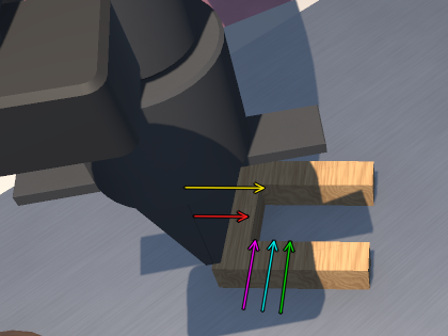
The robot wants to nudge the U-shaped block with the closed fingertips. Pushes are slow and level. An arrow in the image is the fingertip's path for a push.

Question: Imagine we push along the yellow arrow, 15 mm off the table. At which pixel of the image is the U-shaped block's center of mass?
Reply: [288, 222]

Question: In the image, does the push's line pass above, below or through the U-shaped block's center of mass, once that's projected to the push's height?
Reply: Above it

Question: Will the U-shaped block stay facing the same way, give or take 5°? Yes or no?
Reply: No
